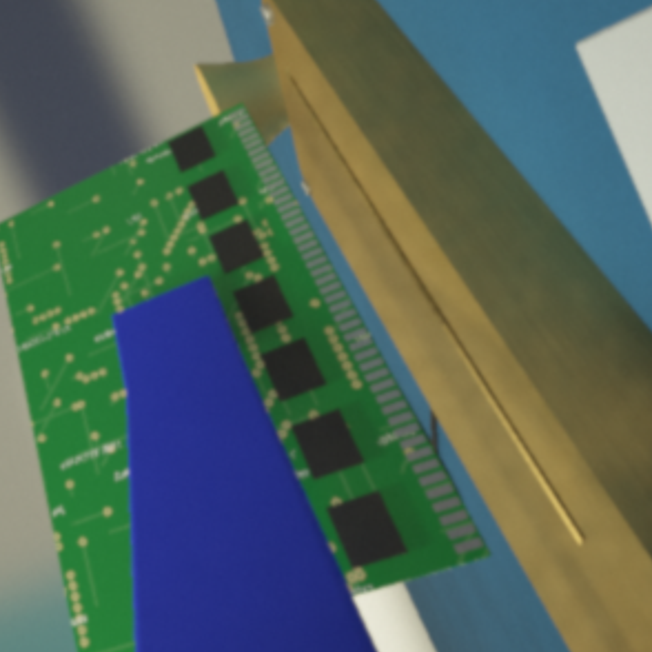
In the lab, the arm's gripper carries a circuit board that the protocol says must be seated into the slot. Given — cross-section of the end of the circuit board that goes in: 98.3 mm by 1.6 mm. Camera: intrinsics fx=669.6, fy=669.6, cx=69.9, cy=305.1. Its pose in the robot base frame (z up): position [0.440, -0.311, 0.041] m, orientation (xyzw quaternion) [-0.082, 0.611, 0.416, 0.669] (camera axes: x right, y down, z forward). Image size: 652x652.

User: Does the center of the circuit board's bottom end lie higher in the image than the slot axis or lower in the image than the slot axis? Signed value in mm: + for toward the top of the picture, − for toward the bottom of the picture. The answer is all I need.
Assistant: -0.3

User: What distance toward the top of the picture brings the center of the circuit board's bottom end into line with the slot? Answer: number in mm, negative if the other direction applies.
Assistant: 0.3

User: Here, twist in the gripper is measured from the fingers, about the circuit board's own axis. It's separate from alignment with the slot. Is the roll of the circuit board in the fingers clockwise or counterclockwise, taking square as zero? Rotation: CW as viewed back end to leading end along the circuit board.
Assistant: Clockwise

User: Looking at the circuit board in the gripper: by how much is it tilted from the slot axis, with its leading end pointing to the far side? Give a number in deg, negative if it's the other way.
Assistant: 0

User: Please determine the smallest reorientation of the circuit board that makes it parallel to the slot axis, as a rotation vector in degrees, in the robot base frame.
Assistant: [0, 0, 0]

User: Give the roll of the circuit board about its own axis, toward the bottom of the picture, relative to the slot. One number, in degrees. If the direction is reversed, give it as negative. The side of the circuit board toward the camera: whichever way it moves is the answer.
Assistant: 0

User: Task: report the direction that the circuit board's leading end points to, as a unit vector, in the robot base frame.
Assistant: [0.00, 0.00, -1.00]
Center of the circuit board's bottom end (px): (340, 280)
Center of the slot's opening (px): (400, 253)
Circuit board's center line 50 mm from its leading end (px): (92, 382)
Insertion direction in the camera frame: [0.89, -0.40, -0.24]
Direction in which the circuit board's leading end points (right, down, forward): [0.89, -0.40, -0.24]
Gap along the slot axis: 10.8 mm
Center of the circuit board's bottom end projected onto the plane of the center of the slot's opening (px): (400, 255)
